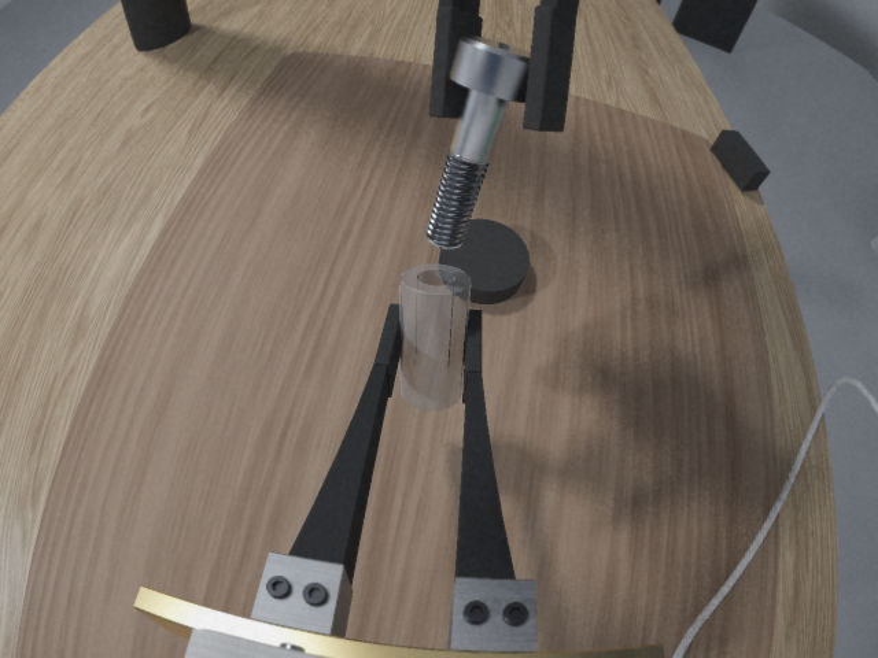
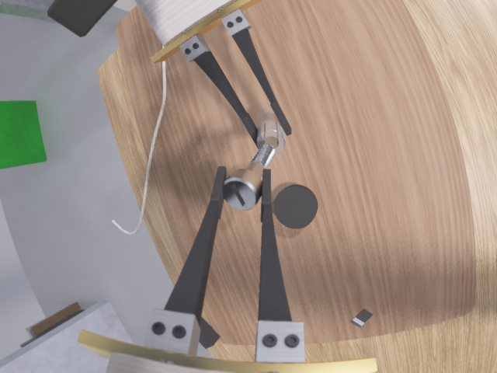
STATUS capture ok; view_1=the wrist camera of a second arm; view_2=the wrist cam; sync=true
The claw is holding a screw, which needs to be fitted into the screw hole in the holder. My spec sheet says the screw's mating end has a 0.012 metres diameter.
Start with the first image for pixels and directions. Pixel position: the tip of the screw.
(443, 239)
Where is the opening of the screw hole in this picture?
(435, 277)
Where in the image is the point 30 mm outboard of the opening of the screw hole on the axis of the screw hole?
(440, 186)
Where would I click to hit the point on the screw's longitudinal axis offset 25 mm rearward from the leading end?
(466, 166)
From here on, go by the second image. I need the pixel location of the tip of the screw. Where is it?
(268, 150)
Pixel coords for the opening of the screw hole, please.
(271, 143)
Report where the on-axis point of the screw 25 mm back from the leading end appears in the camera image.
(257, 166)
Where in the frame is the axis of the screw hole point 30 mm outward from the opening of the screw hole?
(271, 162)
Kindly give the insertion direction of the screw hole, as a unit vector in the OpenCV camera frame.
[0.06, -0.60, 0.80]
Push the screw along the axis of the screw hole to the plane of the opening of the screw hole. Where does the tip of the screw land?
(268, 142)
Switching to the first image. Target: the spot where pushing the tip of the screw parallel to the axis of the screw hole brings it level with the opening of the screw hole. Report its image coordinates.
(441, 280)
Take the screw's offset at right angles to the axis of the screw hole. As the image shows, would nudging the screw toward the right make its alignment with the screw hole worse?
Yes
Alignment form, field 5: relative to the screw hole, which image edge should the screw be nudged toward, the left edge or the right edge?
Left edge
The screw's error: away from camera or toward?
Toward the camera.
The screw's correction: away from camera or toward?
Away from the camera.
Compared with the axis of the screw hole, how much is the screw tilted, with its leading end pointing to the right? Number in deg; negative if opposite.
-12.1
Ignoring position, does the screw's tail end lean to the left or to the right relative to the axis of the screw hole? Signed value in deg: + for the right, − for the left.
12.1
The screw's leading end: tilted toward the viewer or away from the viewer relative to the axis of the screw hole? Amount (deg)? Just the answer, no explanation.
10.9° away
